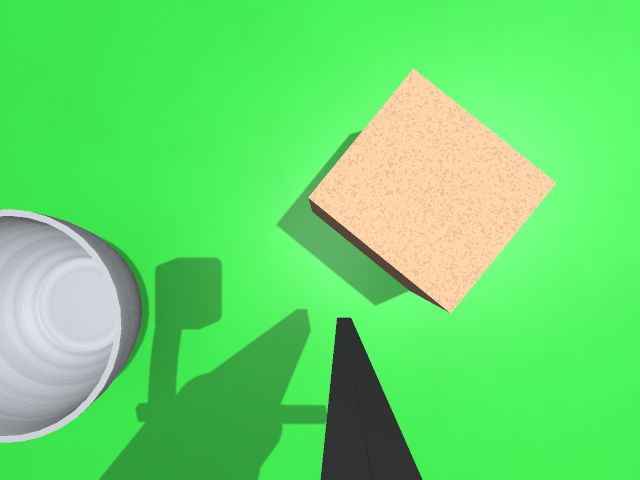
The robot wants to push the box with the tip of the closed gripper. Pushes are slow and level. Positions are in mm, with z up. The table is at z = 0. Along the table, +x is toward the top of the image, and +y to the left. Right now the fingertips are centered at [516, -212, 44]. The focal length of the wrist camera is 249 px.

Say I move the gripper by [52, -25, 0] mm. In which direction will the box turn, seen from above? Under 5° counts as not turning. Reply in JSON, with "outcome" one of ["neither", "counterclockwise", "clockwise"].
{"outcome": "clockwise"}

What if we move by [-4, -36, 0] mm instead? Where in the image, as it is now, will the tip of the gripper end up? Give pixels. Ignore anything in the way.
[424, 338]

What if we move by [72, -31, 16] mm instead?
[426, 154]
